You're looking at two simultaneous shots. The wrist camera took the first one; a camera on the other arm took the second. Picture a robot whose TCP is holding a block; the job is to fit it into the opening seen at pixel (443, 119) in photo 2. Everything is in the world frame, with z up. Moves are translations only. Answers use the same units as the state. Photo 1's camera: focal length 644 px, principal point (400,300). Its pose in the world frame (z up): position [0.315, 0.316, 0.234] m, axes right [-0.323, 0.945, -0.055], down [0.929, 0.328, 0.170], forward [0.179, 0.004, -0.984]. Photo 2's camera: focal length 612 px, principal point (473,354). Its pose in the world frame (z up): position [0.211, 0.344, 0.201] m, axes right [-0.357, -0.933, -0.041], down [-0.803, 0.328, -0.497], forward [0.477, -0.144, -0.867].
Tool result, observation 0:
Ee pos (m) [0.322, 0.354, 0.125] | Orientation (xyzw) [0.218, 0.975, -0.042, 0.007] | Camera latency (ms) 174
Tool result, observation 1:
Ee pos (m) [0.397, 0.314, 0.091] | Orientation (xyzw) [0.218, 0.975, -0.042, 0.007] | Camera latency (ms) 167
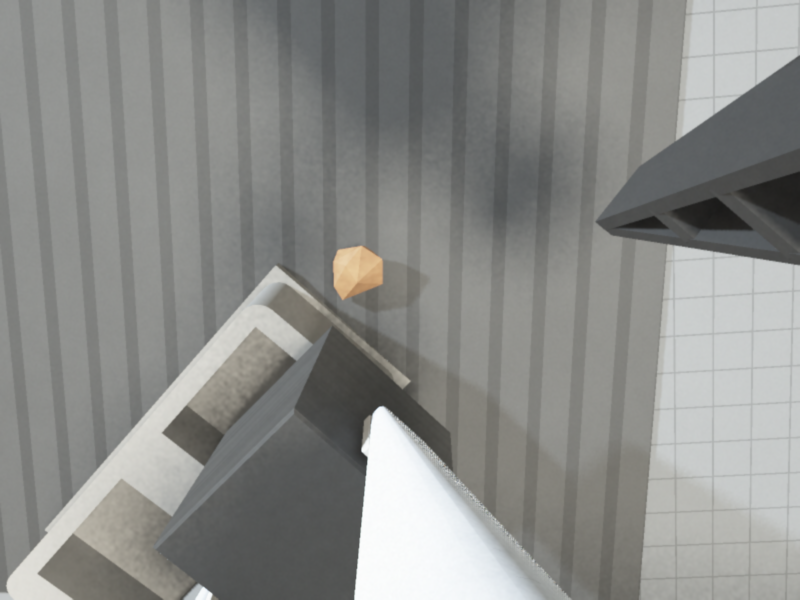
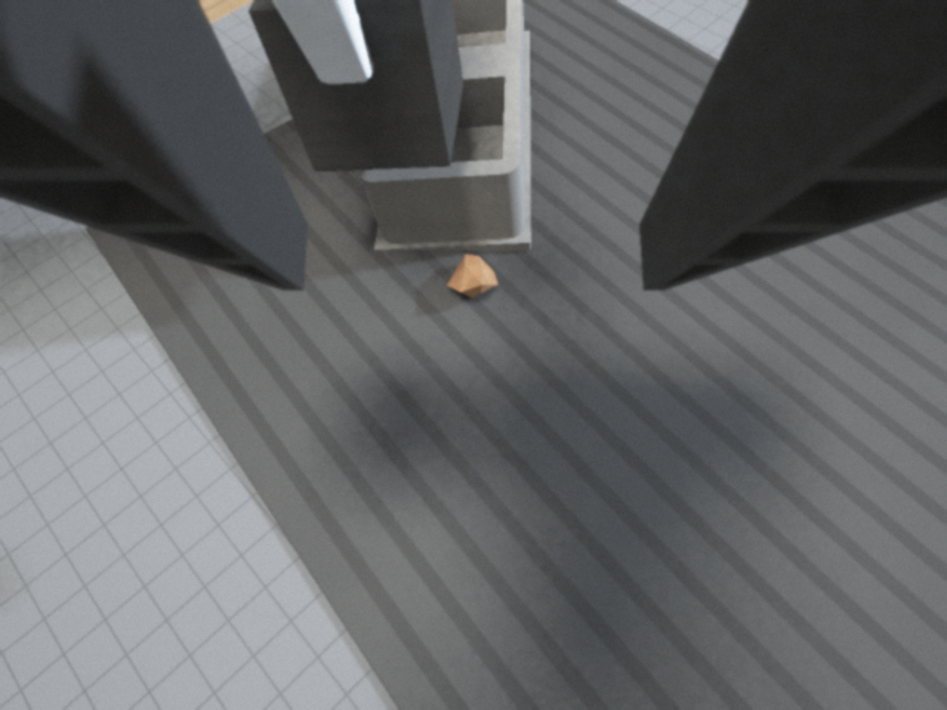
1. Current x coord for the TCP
0.397 m
